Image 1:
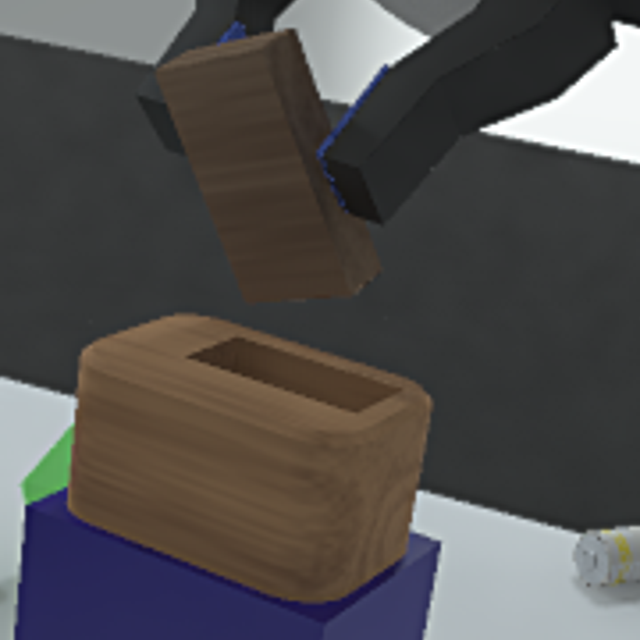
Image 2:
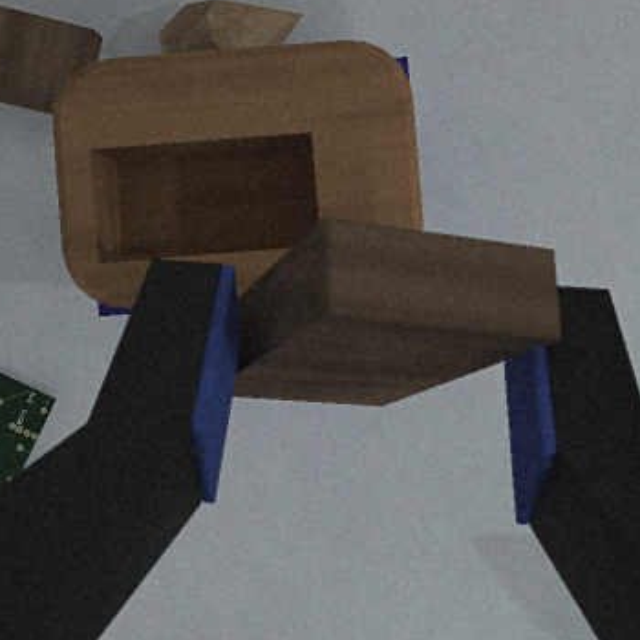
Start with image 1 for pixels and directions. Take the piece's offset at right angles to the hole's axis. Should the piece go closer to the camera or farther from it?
Closer
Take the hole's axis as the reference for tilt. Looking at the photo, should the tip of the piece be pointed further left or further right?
It should be pointed further left.
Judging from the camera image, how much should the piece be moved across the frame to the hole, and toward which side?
1 mm toward the left
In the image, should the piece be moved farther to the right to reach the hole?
No
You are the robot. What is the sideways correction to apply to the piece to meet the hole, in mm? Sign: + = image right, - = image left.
-1 mm
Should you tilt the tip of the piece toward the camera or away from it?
toward
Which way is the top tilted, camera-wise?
Toward the camera.
